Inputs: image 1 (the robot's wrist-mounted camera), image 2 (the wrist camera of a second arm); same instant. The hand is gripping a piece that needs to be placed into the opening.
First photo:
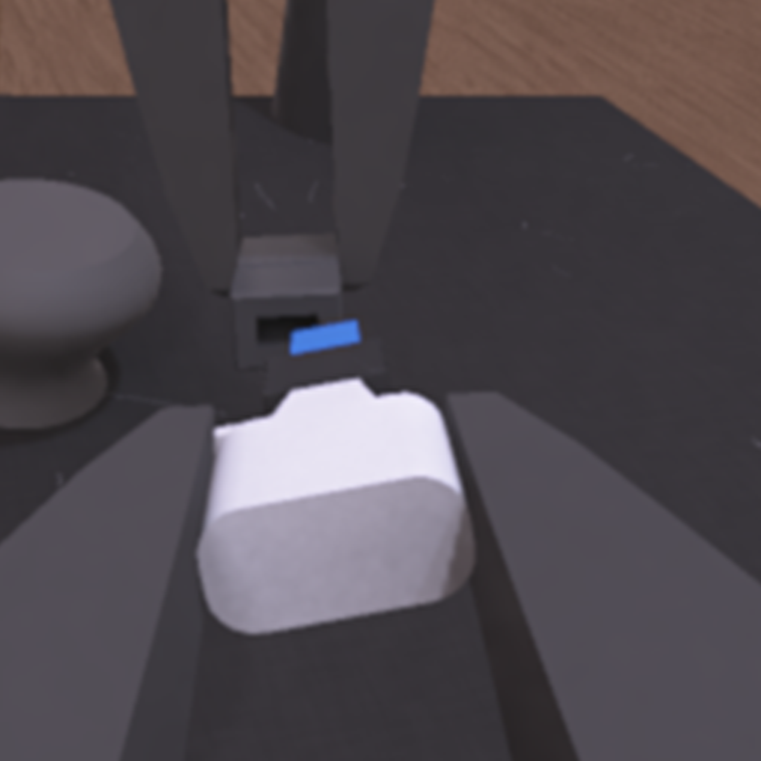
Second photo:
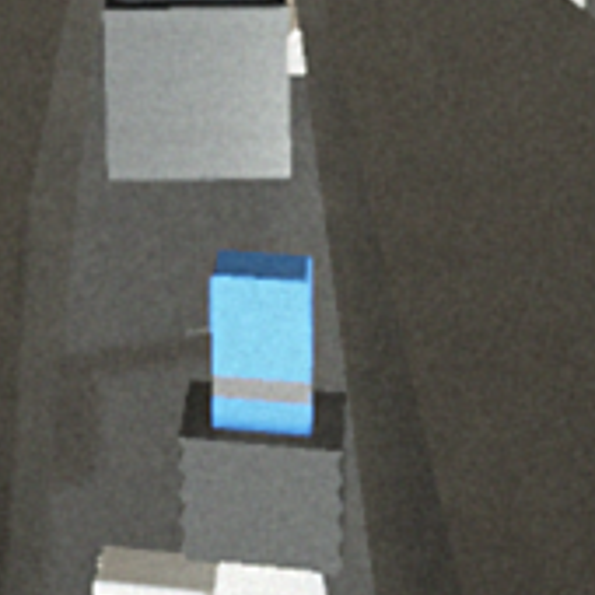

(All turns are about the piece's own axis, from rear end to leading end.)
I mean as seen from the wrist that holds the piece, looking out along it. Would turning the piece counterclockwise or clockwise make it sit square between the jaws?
clockwise
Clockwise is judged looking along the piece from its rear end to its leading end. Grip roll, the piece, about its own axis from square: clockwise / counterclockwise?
counterclockwise
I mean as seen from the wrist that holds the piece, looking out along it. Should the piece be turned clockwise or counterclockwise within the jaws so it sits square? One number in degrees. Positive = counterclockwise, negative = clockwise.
-8
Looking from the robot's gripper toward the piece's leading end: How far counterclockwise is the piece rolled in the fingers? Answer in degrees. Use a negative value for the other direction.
8
